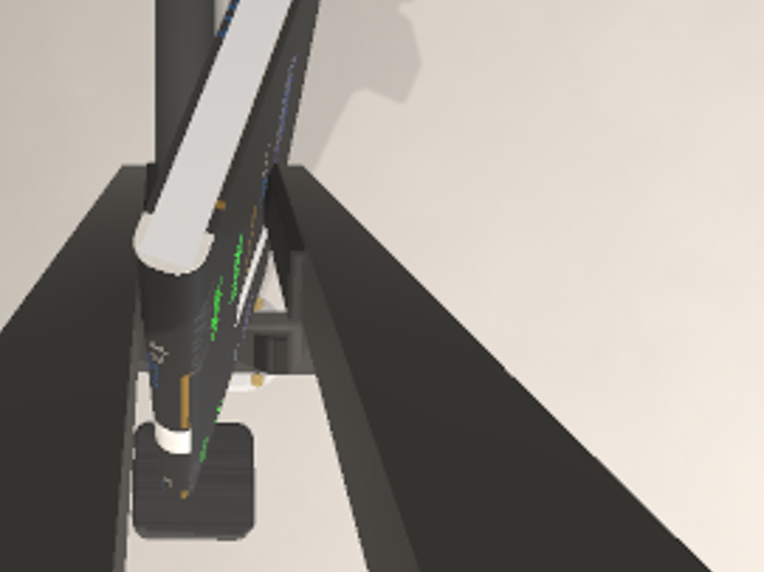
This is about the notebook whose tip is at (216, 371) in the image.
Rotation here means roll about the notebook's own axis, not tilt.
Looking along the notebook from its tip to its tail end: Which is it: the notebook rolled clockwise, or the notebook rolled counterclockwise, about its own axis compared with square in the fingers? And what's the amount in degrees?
Counterclockwise, 19.7°
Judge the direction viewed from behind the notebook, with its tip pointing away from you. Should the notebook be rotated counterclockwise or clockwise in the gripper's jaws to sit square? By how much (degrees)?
Counterclockwise, 19.7°
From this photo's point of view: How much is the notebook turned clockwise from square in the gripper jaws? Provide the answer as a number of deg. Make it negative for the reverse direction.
19.7
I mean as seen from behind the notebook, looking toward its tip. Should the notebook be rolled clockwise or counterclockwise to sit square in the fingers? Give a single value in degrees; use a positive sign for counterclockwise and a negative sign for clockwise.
19.7
